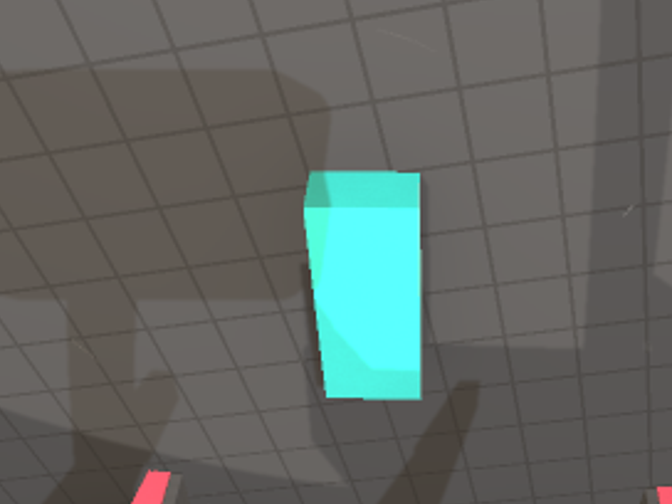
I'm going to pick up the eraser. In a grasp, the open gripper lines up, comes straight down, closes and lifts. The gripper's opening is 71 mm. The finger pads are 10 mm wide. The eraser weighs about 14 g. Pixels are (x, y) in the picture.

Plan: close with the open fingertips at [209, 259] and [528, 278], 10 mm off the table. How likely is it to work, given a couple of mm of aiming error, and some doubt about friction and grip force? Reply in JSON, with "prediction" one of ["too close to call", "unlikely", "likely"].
{"prediction": "likely"}
